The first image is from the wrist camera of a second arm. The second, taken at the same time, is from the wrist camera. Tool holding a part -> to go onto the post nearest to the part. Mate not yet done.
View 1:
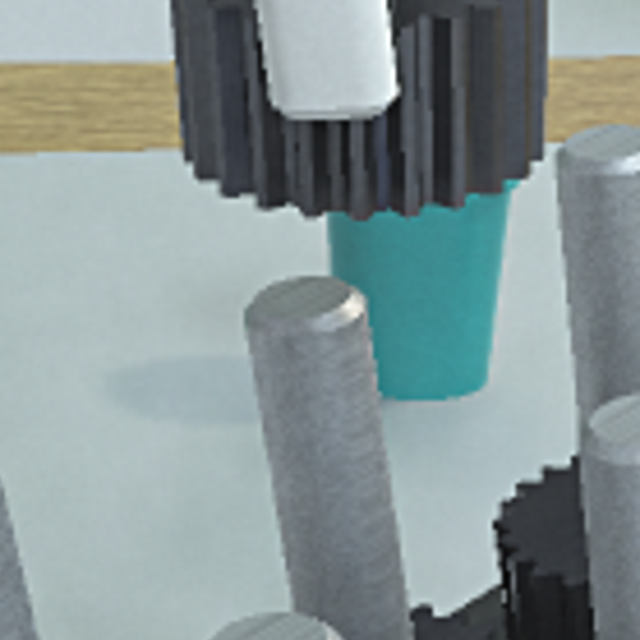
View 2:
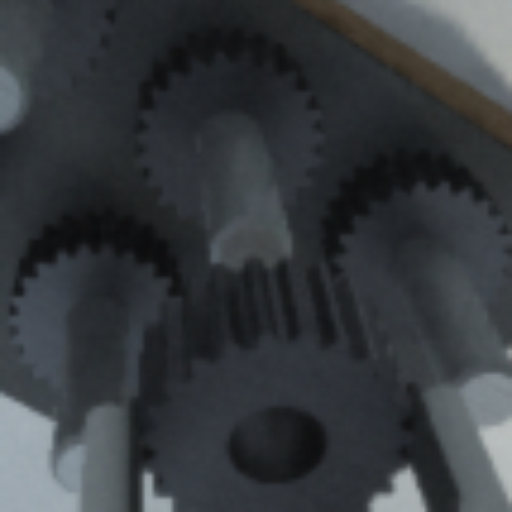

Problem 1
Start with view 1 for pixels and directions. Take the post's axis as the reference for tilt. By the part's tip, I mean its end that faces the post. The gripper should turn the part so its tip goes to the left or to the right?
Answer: So the tip goes to the right.
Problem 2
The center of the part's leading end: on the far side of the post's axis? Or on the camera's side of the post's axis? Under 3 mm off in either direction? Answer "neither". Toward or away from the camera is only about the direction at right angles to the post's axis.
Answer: neither
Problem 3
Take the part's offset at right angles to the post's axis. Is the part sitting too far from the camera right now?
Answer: No
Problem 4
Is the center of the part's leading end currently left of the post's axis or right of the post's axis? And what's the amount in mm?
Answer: Right, 8.7 mm
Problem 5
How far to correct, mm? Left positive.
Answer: 8.7 mm
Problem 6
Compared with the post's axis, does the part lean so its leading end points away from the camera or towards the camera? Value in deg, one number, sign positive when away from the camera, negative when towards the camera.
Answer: 1
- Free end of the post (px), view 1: (302, 297)
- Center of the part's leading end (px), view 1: (365, 144)
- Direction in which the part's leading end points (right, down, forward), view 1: [-0.01, 0.81, 0.59]
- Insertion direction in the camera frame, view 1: [0.08, 0.81, 0.58]
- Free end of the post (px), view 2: (252, 257)
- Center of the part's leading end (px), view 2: (263, 361)
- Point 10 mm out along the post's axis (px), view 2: (258, 286)
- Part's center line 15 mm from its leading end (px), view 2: (274, 427)
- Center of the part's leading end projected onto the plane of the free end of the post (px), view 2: (253, 306)
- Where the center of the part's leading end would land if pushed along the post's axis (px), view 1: (385, 294)
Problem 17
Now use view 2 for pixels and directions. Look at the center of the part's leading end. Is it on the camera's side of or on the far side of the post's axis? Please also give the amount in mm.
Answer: Far side, 8.8 mm
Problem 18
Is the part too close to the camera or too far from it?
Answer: Too far
